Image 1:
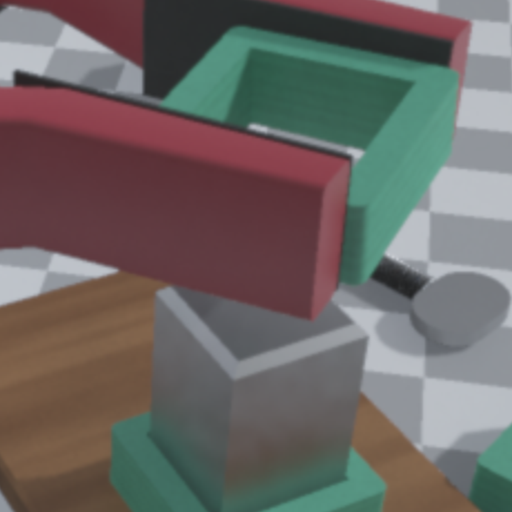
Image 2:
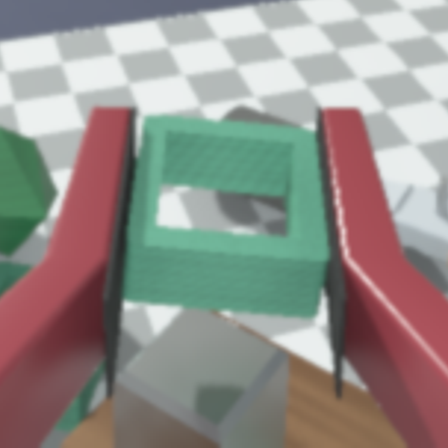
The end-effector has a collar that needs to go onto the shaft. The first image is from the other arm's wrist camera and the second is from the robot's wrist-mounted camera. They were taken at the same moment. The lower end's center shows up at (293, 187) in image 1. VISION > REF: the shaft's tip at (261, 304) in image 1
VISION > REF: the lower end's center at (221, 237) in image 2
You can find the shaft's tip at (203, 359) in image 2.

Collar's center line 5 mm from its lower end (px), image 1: (293, 147)
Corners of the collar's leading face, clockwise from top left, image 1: (236, 101), (454, 150), (361, 290), (126, 226)
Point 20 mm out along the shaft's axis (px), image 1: (277, 152)
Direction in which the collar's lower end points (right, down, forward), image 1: [0.08, 0.72, 0.69]
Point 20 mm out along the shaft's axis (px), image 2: (207, 238)
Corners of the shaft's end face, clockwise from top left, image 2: (190, 301), (278, 348), (218, 425), (126, 370)
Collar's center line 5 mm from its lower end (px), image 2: (225, 208)
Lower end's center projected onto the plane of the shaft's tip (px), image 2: (218, 342)
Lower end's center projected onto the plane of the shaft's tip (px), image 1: (277, 322)

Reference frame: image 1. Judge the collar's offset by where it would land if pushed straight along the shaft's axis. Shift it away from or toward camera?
Away

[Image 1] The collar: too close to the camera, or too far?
Too close

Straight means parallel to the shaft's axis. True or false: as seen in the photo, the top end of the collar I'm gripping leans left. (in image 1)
True

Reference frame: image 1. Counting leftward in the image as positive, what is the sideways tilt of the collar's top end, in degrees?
5°

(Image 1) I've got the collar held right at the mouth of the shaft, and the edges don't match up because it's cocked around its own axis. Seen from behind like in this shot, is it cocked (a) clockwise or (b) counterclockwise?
b

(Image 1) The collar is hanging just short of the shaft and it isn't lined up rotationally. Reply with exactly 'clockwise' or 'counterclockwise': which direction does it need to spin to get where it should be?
clockwise

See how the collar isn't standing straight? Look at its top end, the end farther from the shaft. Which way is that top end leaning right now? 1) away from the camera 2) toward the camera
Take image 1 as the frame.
2

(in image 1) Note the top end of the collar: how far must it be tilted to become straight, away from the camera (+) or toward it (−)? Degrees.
3°

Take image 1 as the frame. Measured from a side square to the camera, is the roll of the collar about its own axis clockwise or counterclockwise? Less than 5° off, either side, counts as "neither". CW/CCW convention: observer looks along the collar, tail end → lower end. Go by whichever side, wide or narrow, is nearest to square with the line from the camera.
Clockwise

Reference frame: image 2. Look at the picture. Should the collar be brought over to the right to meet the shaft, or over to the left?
left
